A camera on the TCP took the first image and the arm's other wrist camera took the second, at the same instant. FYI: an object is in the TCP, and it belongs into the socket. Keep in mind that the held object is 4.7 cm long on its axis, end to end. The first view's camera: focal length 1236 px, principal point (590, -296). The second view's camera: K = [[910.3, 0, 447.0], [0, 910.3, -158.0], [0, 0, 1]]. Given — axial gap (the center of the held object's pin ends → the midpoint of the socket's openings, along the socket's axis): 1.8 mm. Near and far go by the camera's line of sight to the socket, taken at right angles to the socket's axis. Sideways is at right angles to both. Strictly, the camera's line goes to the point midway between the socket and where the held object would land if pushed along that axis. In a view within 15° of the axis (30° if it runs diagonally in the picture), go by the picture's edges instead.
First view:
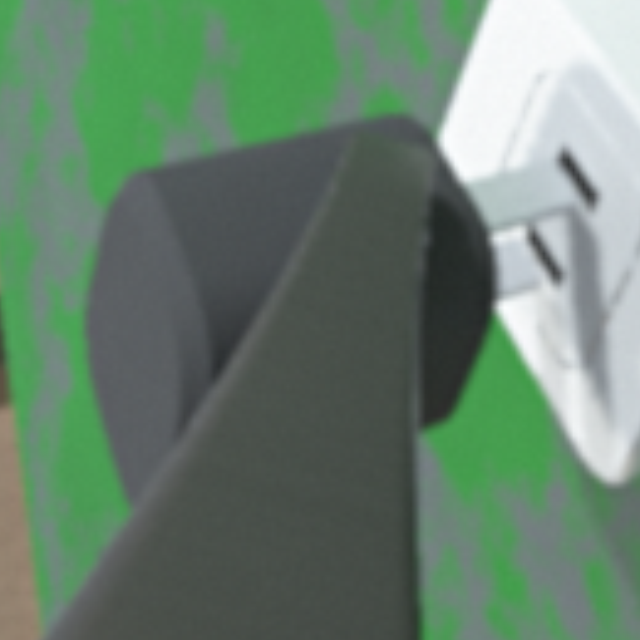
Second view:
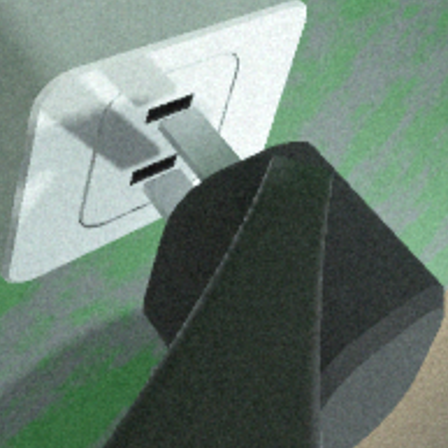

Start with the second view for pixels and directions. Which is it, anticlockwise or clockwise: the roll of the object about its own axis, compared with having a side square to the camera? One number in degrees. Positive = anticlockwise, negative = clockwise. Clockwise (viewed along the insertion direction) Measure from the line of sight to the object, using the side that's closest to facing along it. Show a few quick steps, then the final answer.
Across its tip, its midline runs from (149, 155) to (186, 140)
Square to the camera, that would run from (150, 162) to (185, 132)
So it's rolled about 34° clockwise
So: -34
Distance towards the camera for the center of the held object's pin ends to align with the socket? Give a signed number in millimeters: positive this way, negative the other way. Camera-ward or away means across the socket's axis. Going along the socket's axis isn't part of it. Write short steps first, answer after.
The second view: tip at (168, 147), socket at (161, 139)
The first view: tip at (547, 222), socket at (560, 218)
Let g be the gap along the axis, d the offset away from the second view's camera, and s the offset to the right in the second view
s ≈ 0.0 mm
In the second view it looks 1.6 mm out along the axis: 0.85 g + 0.53 d = 1.6
In the first view it looks 0.0 mm across the axis (down is positive): -0.91 d - 0.4 s = 0.0
Solving: g = 1.9 mm, d = 0.0 mm
So: 0.0
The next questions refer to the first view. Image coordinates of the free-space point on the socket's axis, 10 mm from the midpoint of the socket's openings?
(487, 241)
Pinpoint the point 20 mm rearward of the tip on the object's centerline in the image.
(392, 271)
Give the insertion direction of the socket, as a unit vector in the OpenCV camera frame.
[0.78, 0.01, 0.62]
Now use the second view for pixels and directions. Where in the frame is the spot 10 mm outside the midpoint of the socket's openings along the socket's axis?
(197, 184)
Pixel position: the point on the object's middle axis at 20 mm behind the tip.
(244, 242)
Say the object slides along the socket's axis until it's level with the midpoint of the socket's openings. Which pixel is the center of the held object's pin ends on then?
(161, 139)
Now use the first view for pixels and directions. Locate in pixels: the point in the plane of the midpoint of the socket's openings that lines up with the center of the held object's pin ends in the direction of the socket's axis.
(560, 218)
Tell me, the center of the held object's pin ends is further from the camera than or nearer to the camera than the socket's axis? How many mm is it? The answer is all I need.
0.0 mm
